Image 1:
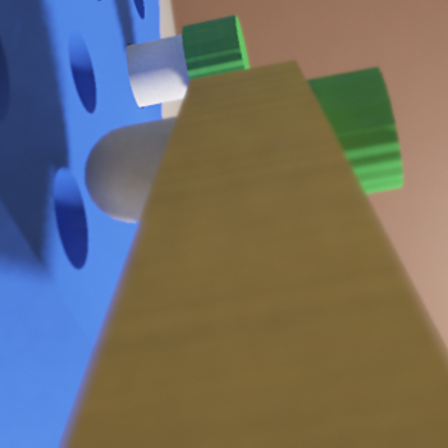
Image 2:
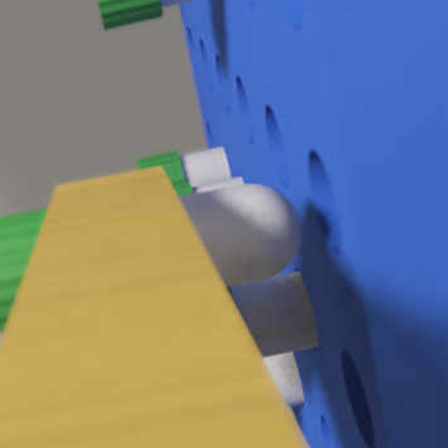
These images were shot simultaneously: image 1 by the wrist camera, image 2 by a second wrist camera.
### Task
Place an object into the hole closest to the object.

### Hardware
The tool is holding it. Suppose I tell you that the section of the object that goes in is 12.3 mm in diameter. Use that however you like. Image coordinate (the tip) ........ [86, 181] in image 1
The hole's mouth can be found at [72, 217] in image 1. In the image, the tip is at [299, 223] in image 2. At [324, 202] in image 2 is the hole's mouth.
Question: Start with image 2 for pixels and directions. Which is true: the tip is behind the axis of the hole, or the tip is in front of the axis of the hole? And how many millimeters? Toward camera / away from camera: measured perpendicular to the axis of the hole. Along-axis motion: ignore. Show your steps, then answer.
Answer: Image 2: tip at [299, 223], hole at [324, 202]
Image 1: tip at [86, 181], hole at [72, 217]
Let g be the gap along the axis, d the offset away from image 2's camera, and s the offset downward in image 2
s ≈ 1.9 mm
In image 2 it looks 3.5 mm out along the axis: 0.98 g + 0.19 d = 3.5
In image 1 it looks -4.1 mm across the axis (down is positive): -0.95 d - 0.32 s = -4.1
Solving: g = 2.9 mm, d = 3.7 mm
So: Behind, 3.7 mm
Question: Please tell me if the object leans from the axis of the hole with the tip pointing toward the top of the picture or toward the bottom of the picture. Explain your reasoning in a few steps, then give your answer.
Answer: Tip at [299, 223]
30 mm back along its center line: [64, 266]
If it were straight, that would be at [66, 274]
The difference has a component of 8.4 px toward the top of the picture
At about 7.91 px/mm, that's 8.4 / 7.91 = 1.1 mm
Its rear end leans asin(1.1 / 30) = 2° that way, so its tip points toward the bottom of the picture
So: Down
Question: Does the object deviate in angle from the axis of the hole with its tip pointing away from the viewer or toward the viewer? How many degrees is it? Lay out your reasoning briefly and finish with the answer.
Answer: If it were straight, the object would be seen about 81° from end-on
It's seen about 81° from end-on
Its rear end leans 81 - 81 = 0°
So: 0°
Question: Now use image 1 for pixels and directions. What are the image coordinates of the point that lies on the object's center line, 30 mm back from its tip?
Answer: [320, 138]
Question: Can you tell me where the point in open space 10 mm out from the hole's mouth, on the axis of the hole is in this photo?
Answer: [148, 202]
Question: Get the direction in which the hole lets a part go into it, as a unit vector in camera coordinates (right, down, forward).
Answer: [-0.98, 0.20, 0.08]
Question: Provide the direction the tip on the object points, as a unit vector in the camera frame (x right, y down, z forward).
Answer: [-0.98, 0.18, 0.05]
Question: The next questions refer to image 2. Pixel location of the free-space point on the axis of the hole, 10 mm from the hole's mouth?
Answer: [242, 220]
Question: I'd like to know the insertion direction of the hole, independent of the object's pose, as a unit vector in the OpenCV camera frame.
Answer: [0.97, -0.22, -0.05]
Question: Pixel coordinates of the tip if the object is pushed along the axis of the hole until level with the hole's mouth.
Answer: [322, 218]
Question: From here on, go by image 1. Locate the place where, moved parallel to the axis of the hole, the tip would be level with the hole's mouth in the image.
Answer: [65, 185]
